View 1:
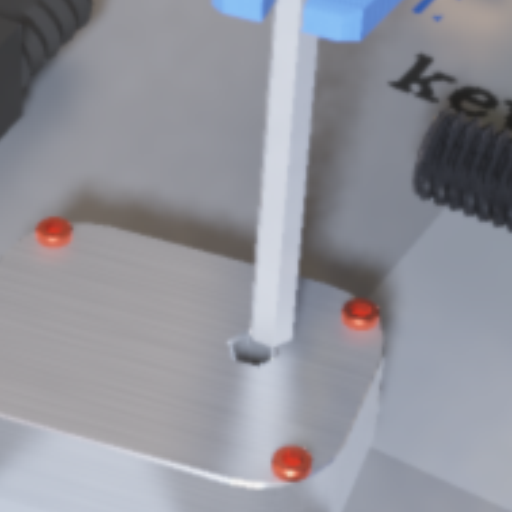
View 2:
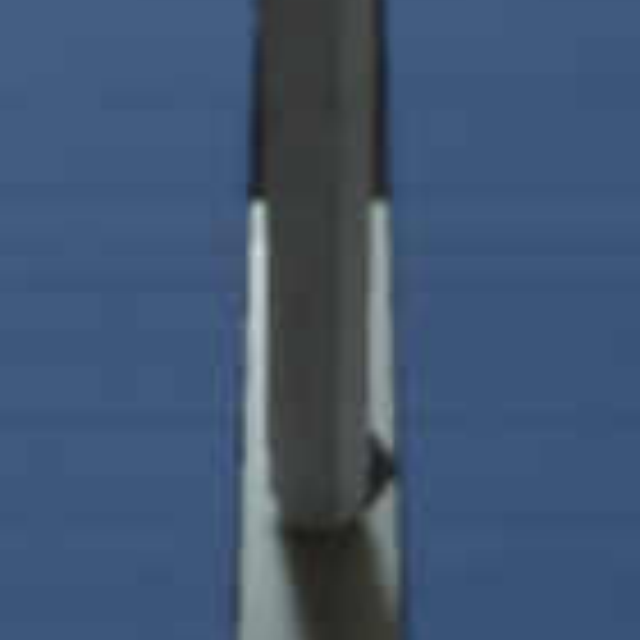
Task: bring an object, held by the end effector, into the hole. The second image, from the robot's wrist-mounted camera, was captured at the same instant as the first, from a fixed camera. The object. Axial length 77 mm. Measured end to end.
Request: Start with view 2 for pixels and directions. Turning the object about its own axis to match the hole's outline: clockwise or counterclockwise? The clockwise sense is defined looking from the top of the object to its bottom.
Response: Counterclockwise

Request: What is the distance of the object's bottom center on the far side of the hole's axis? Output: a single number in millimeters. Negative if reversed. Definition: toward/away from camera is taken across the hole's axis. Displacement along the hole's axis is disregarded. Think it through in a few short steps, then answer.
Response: View 2: bottom at (317, 498), hole at (341, 468)
View 1: bottom at (271, 333), hole at (253, 347)
Let g be the gap along the axis, d the offset away from view 2's camera, and s the offset to the right in view 2
s ≈ -1.5 mm
In view 2 it looks -1.8 mm out along the axis: 0.7 g + 0.72 d = -1.8
In view 1 it looks 2.2 mm out along the axis: 0.73 g - 0.66 d + 0.19 s = 2.2
Solving: g = 0.6 mm, d = -3.1 mm
Answer: -3.1

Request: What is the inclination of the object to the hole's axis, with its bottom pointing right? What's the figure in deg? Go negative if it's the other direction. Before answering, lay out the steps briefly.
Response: Bottom at (317, 498)
30 mm back along its center line: (317, 124)
If it were straight, that would be at (317, 122)
The difference has a component of 0.6 px right
At about 17.17 px/mm, that's 0.6 / 17.17 = 0.0 mm
Its top leans asin(0.0 / 30) = 0° that way
Answer: 0
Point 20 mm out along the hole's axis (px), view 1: (261, 241)
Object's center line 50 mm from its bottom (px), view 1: (293, 50)
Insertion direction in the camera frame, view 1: [-0.07, 0.79, 0.61]
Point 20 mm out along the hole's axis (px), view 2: (342, 227)
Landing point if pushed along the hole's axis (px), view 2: (317, 505)
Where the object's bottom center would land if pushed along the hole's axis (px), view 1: (270, 336)
